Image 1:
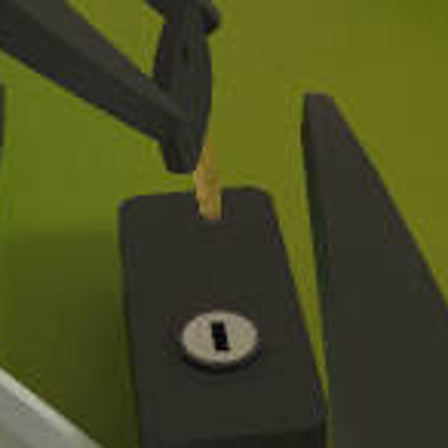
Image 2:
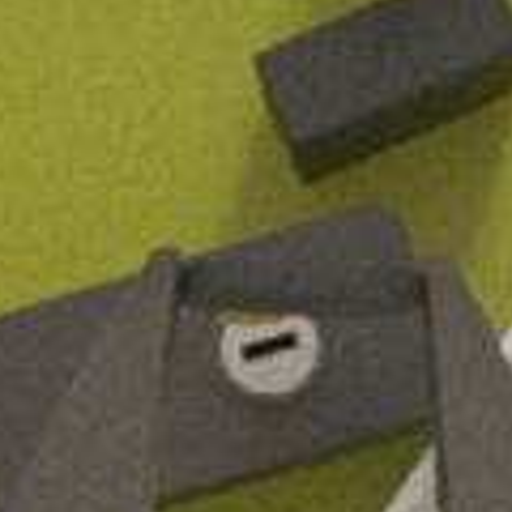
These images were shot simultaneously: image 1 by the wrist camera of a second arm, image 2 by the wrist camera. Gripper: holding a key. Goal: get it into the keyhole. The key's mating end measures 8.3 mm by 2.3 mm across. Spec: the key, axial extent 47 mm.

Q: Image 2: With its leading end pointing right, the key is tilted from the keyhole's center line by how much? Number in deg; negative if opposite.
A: -15
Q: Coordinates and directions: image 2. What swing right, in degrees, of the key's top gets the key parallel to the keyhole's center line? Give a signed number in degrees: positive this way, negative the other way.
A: -15
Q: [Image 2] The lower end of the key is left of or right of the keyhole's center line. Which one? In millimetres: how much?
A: left, 0.6 mm
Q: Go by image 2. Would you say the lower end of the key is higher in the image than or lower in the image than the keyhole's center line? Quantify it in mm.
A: lower, 0.7 mm
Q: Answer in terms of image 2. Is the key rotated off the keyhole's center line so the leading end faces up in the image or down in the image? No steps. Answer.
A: up
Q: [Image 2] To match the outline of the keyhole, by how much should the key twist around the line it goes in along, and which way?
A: Anticlockwise, 18°.
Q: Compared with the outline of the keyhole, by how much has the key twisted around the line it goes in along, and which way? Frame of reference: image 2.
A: Clockwise, 18°.
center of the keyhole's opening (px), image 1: [219, 336]
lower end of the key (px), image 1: [213, 215]
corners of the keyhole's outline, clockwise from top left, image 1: [209, 322], [224, 320], [230, 351], [215, 352]
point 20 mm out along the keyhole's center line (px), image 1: [217, 254]
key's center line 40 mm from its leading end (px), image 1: [178, 63]
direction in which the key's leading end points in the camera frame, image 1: [0.17, 0.73, 0.66]
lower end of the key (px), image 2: [248, 317]
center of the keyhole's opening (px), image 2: [269, 346]
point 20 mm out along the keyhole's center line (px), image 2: [258, 323]
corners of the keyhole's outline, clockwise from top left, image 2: [238, 346], [295, 329], [300, 346], [244, 364]
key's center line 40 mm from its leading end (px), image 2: [309, 285]
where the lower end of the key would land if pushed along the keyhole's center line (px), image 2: [265, 351]
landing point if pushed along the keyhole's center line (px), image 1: [216, 334]
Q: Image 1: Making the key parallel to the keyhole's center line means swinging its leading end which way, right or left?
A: left
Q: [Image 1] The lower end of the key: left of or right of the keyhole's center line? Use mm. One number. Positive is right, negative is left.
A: -0.6
